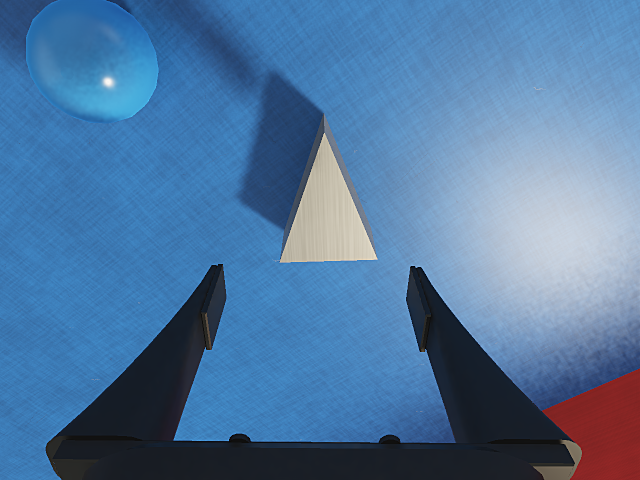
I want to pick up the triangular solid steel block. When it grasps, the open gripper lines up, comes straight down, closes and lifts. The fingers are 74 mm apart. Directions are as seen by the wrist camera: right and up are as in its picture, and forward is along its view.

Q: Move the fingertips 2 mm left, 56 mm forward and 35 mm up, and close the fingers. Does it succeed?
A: Yes.

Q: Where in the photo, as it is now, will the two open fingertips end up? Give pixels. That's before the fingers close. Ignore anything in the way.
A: (243, 204) and (383, 206)

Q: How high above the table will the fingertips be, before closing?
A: 27 mm
